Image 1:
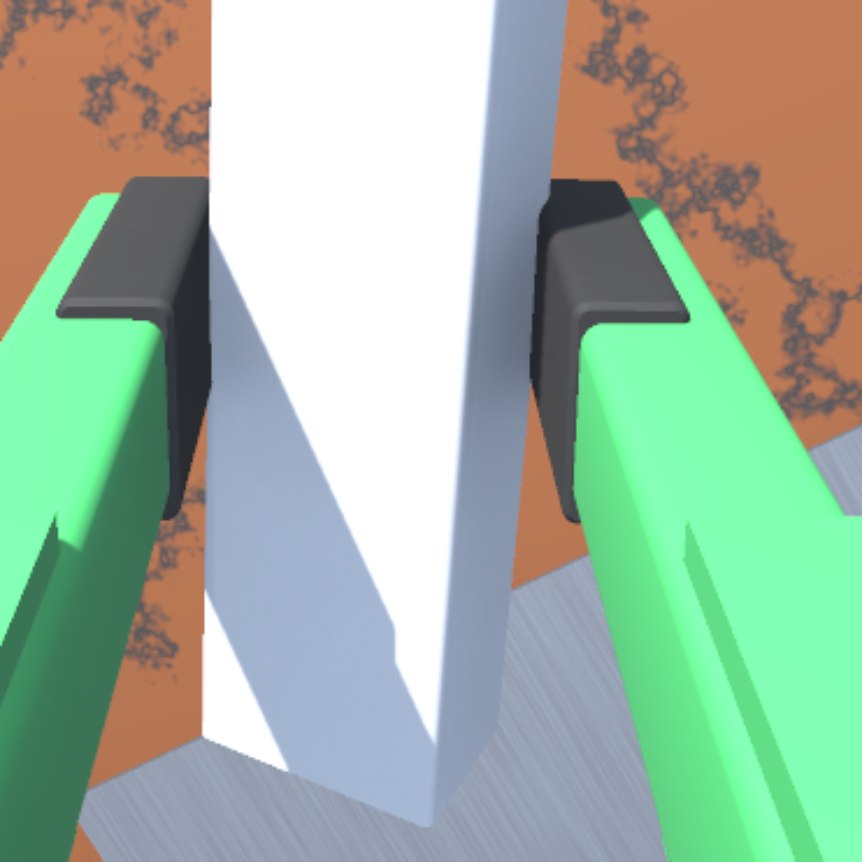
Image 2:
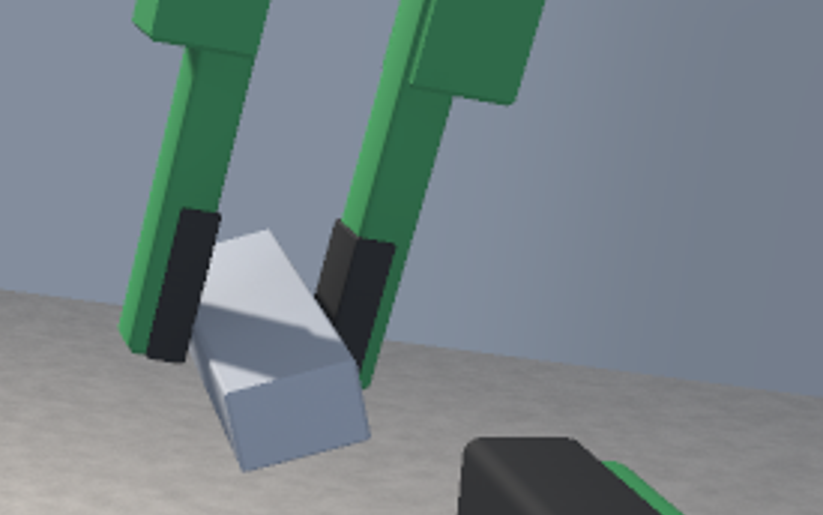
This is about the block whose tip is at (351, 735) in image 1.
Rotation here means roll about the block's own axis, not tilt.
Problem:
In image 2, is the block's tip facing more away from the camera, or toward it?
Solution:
Toward
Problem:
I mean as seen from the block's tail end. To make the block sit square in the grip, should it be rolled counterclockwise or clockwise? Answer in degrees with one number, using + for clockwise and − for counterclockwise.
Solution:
-27
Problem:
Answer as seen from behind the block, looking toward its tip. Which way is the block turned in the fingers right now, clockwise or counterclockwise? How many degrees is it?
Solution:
Clockwise, 27°
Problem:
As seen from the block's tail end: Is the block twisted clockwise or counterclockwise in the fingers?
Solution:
Clockwise
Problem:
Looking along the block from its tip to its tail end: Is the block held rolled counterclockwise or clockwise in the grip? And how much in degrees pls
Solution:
Counterclockwise, 27°
